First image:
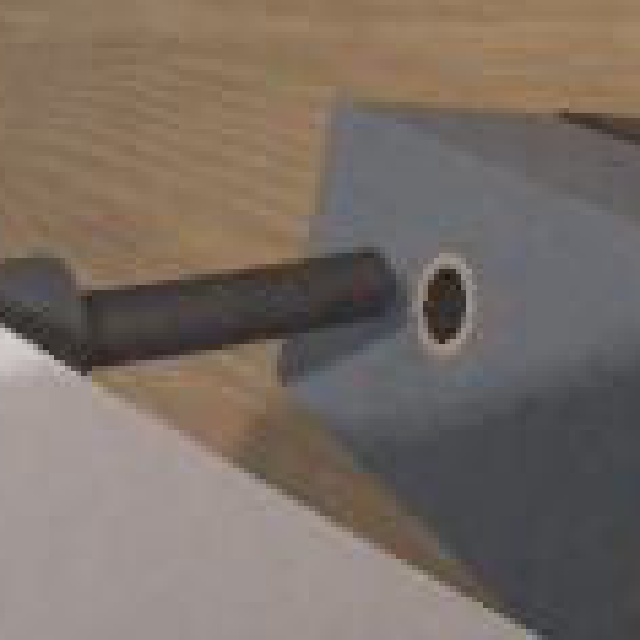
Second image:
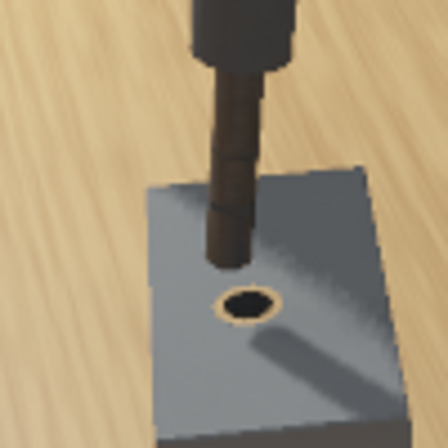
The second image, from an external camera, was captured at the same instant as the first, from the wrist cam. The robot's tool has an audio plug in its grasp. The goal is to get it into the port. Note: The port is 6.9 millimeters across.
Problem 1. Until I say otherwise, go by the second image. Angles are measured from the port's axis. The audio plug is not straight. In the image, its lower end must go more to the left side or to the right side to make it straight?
right

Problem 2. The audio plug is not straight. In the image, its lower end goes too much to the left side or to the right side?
left

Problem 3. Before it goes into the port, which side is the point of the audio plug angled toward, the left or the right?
It's angled toward the left.

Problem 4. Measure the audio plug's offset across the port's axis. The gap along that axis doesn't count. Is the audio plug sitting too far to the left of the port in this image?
Yes

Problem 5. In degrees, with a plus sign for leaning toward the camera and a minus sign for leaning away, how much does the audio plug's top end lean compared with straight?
-3°
